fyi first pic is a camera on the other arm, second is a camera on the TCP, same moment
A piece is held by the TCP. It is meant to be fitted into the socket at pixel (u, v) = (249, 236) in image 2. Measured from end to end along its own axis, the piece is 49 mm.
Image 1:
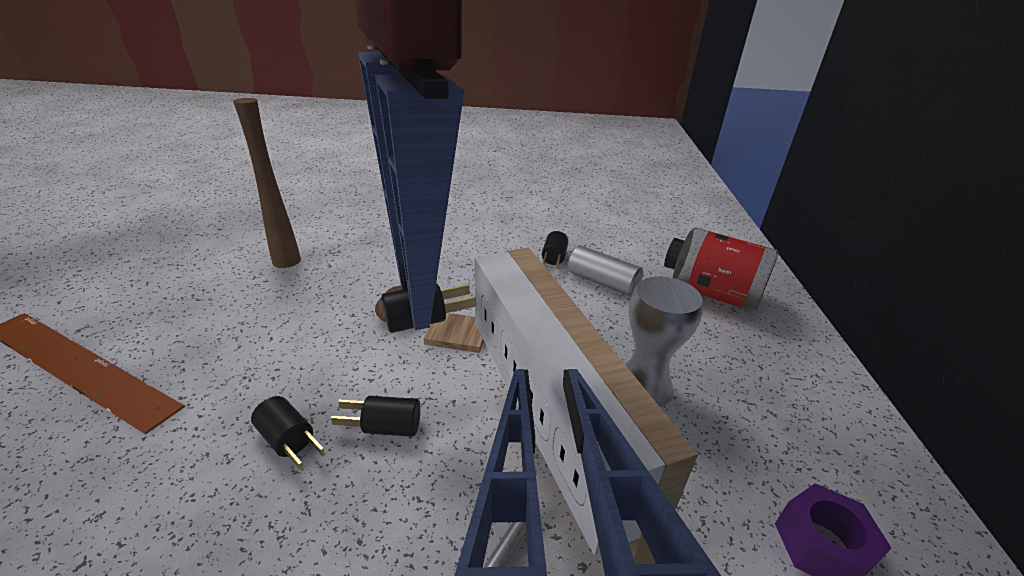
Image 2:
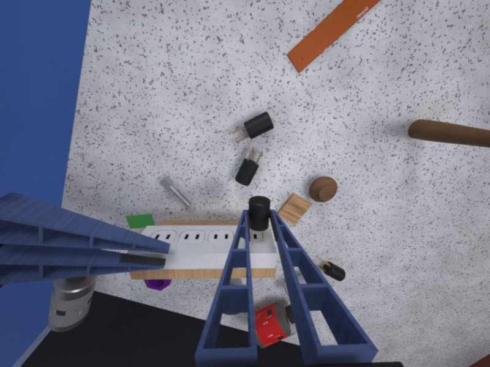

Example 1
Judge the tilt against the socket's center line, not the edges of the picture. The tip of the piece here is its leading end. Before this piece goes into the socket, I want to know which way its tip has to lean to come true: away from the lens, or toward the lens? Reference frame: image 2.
Away from the lens

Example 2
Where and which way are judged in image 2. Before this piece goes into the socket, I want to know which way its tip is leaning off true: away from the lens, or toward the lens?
Toward the lens

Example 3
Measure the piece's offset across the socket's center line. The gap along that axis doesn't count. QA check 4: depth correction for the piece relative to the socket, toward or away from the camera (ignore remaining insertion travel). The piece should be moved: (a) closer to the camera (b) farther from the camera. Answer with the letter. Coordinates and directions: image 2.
b

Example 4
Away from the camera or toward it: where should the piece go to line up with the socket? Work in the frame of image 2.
Away from it
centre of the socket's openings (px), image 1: (489, 321)
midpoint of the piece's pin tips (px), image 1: (472, 295)
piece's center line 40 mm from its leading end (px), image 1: (402, 310)
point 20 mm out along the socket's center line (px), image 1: (455, 328)
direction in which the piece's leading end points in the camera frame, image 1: [0.94, -0.20, 0.29]
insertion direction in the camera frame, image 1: [0.93, -0.17, 0.32]
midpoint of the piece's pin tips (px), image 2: (257, 239)
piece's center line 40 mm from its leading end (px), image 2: (259, 208)
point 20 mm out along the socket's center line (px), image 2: (250, 222)
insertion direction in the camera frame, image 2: [-0.02, 0.93, 0.38]
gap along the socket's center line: 7.6 mm
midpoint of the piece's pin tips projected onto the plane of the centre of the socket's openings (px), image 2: (257, 245)
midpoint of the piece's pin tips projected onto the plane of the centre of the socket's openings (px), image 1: (485, 292)
